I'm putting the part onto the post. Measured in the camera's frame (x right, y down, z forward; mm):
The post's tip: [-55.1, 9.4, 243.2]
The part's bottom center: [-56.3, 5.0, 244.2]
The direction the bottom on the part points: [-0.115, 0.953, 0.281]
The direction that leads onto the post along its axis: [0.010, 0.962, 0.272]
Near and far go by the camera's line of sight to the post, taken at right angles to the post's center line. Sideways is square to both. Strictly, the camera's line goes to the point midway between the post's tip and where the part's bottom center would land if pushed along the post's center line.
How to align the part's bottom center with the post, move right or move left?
Right
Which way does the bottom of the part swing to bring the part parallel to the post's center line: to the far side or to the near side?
Near side
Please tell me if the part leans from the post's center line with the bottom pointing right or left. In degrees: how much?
Left, 7°
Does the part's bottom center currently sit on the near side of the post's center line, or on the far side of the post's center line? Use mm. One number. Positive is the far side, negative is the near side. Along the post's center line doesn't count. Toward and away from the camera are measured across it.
+2.4
